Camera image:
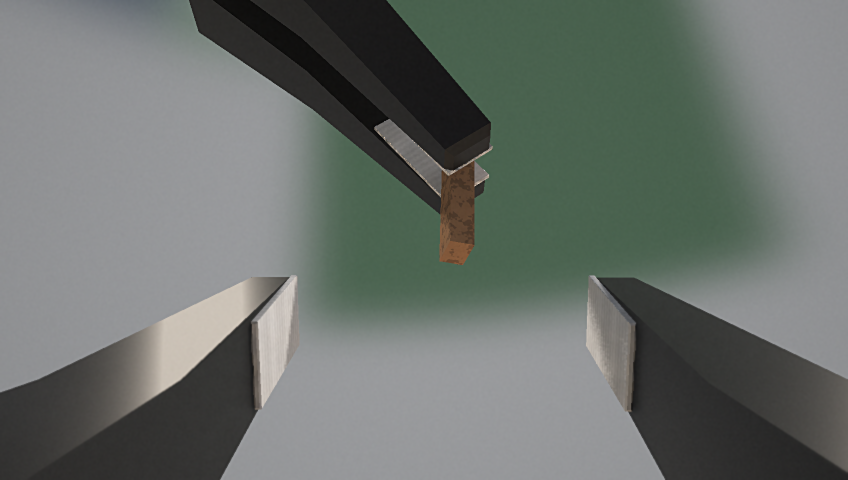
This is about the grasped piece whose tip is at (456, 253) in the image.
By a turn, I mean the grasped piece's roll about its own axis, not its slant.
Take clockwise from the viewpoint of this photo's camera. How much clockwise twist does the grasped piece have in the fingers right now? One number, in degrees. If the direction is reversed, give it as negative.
14.3

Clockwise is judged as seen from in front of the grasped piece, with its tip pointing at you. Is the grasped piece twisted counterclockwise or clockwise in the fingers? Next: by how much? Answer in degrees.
clockwise, 14.3 degrees

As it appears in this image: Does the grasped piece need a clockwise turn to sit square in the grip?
no

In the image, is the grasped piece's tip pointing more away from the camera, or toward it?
toward

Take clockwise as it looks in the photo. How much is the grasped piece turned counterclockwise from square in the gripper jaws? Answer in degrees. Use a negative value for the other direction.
-14.3
